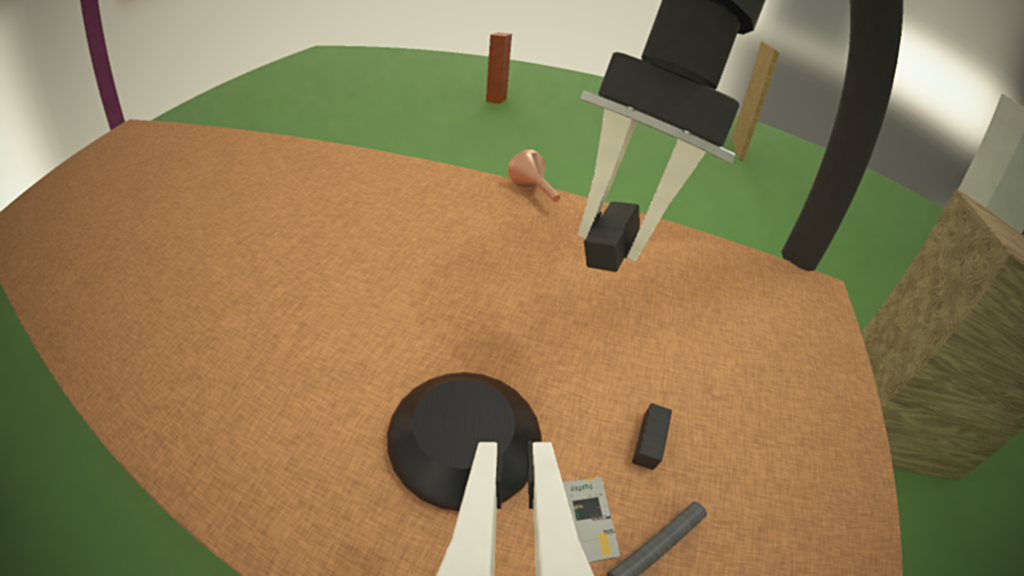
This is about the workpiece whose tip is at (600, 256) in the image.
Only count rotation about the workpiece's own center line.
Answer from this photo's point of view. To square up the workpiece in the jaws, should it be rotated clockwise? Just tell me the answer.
Yes
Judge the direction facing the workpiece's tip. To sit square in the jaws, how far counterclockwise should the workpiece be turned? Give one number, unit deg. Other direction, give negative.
-22
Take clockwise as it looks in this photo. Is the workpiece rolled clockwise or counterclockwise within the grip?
Counterclockwise
